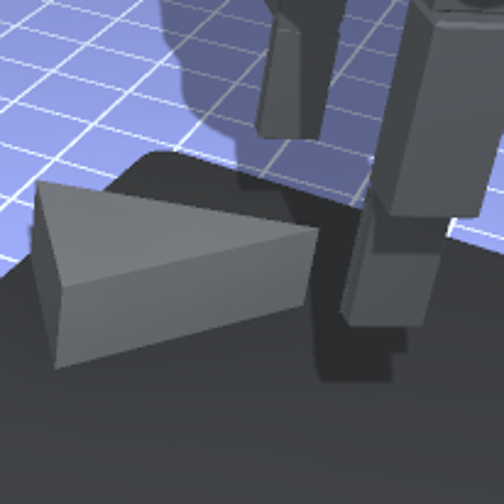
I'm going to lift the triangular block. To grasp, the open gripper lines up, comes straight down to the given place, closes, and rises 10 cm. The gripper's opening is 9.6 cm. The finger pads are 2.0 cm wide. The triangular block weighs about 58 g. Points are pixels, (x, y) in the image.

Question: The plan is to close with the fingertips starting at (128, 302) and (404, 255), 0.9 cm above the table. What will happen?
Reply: A finger hits the triangular block on the way in.
